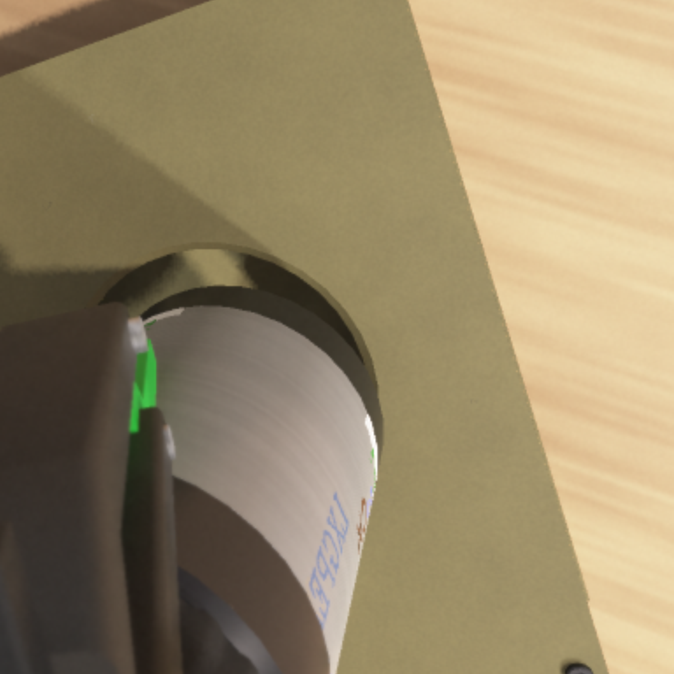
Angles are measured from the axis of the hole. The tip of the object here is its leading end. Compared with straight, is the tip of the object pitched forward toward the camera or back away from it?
The tip is pitched forward toward the camera.

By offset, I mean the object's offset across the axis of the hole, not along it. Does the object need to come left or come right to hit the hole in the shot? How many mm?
Left, 6 mm

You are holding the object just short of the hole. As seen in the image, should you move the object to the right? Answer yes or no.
No

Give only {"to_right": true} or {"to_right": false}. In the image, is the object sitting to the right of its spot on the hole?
{"to_right": true}

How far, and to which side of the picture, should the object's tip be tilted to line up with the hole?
3° to the left

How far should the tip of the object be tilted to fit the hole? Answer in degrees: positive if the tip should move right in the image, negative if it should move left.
-3°

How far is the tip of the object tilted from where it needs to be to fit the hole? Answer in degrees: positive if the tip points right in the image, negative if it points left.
+3°

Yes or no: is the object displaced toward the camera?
Yes

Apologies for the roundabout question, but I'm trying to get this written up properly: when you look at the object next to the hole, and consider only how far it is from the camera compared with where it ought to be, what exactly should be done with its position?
Move it farther from the camera
